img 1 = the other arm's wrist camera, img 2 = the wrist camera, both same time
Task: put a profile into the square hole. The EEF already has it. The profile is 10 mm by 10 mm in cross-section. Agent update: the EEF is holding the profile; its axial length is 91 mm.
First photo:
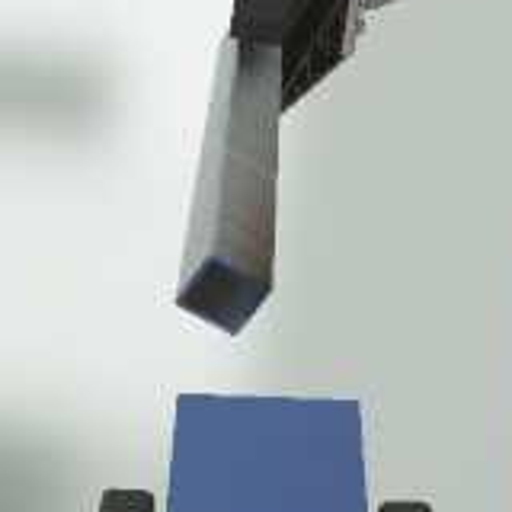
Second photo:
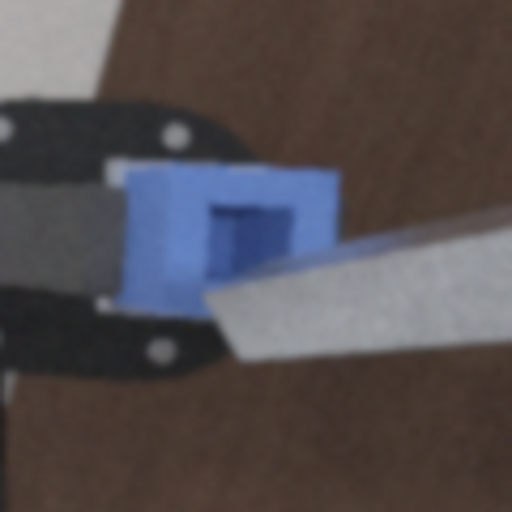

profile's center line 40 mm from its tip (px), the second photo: (454, 280)
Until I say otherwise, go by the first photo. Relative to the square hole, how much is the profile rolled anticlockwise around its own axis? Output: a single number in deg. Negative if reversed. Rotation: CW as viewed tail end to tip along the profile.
30
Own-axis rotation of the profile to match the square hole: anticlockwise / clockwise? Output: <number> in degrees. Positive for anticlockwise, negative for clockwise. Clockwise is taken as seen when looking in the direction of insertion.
-30
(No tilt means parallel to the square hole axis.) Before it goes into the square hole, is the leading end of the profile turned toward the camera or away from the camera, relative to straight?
toward
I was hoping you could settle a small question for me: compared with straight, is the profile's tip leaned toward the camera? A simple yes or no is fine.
Yes
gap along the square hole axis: 18.8 mm
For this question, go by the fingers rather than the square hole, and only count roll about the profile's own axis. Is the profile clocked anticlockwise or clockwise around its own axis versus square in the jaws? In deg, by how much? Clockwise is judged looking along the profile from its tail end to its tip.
anticlockwise, 27 deg
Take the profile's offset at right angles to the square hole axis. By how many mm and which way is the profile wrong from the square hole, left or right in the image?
5.9 mm left
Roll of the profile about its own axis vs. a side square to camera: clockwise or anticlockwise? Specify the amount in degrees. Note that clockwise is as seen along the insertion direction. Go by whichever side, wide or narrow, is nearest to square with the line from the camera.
anticlockwise, 27 deg
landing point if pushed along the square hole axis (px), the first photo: (217, 406)
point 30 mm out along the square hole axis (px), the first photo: (266, 285)
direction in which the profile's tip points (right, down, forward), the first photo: [-0.05, 0.44, -0.89]
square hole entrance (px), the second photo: (249, 243)
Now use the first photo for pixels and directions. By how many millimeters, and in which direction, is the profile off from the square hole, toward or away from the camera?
8.6 mm toward the camera
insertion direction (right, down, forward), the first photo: [-0.03, 0.58, -0.82]
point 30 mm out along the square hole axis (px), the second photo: (360, 249)
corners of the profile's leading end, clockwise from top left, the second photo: (200, 293), (272, 259), (316, 328), (243, 362)
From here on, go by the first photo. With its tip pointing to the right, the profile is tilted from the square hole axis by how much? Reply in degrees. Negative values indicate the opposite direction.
-1
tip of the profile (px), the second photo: (258, 310)
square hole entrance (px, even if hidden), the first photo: (264, 455)
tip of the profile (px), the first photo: (223, 295)
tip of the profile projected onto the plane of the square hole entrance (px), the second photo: (200, 300)
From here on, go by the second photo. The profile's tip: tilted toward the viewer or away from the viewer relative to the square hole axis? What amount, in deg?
toward, 1 deg
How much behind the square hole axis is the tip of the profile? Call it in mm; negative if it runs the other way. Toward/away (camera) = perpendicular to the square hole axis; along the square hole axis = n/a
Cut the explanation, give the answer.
-5.5
